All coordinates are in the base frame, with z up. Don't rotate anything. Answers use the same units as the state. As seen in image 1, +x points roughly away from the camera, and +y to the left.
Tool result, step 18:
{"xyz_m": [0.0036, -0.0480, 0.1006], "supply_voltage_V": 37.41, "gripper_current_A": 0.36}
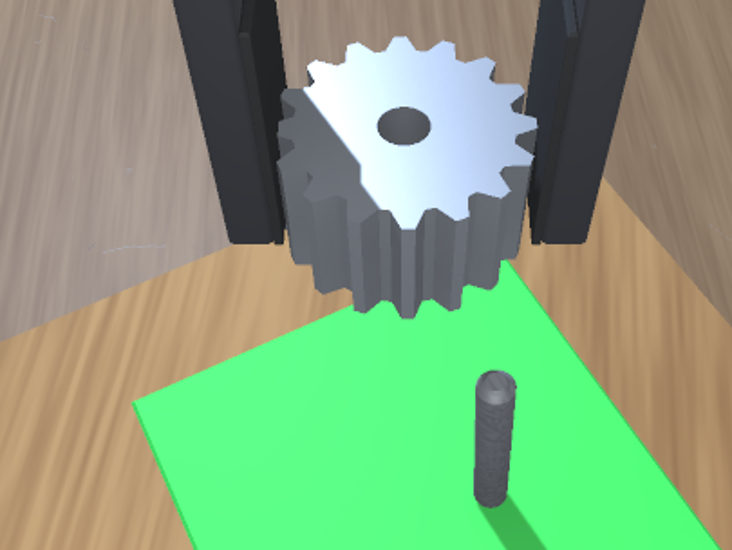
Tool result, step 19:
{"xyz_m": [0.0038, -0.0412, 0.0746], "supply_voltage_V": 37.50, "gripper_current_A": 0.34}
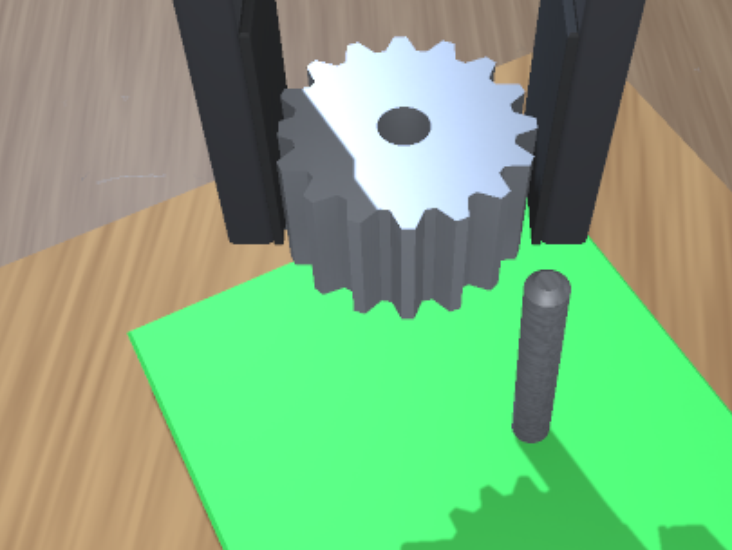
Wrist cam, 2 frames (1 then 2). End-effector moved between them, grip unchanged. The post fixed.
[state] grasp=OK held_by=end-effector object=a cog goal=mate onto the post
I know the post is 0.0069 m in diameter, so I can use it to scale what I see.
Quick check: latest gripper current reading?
0.34 A
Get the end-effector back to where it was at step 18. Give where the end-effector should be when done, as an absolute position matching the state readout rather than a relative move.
[0.0036, -0.0480, 0.1006]
